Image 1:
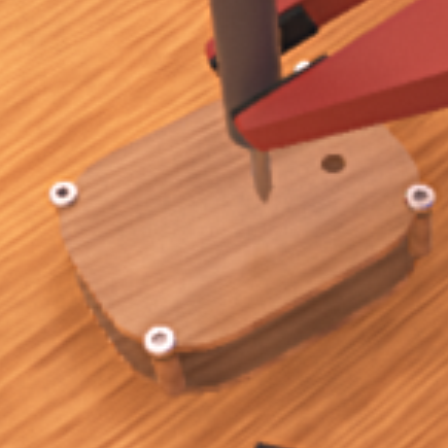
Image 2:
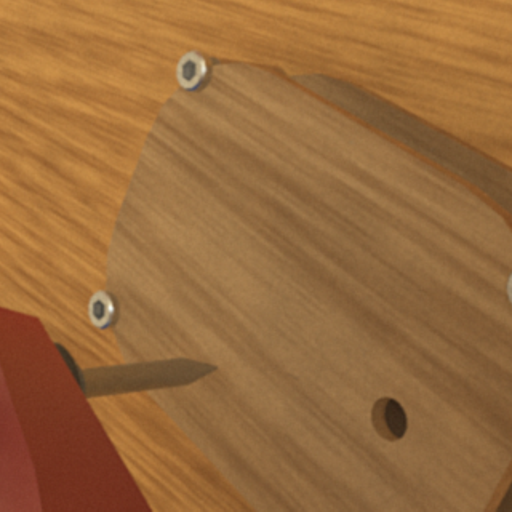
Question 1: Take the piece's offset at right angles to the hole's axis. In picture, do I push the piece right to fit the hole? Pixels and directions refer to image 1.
Yes
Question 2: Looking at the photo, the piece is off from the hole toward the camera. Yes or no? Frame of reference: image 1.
Yes
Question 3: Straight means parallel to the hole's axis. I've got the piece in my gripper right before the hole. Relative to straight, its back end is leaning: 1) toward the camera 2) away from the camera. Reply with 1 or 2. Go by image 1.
1
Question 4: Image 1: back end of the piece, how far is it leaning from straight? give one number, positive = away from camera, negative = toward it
-4°
